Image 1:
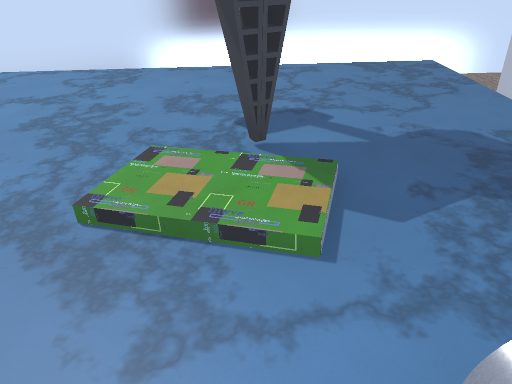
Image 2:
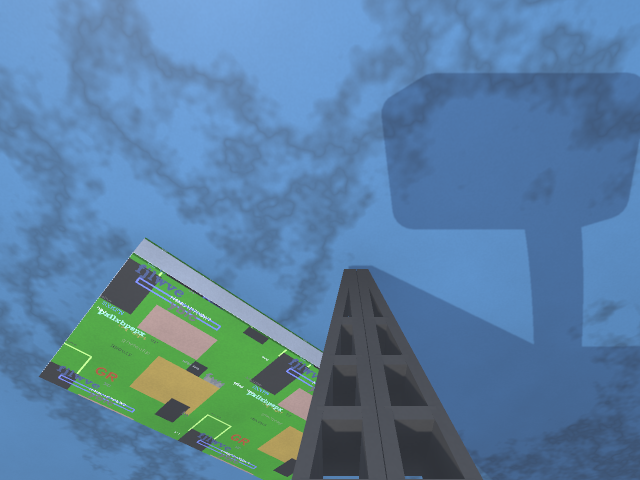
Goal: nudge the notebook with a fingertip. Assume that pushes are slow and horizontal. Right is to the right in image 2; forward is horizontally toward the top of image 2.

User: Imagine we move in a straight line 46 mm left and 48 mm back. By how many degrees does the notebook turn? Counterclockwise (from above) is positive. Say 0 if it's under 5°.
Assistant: 0
